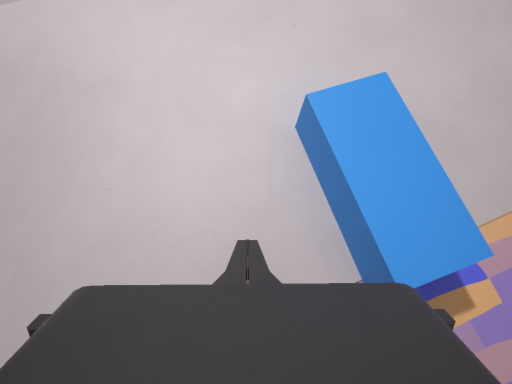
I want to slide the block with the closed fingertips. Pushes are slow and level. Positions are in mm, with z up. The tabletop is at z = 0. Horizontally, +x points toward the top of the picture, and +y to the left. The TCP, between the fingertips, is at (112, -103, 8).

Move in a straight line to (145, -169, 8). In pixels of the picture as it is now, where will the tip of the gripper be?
(357, 188)

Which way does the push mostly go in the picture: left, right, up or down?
right

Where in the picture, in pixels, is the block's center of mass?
(375, 179)

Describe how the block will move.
It slides along with almost no turn.

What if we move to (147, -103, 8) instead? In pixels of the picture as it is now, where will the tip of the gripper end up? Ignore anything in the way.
(248, 183)

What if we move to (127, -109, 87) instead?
(269, 163)

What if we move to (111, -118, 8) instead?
(274, 246)
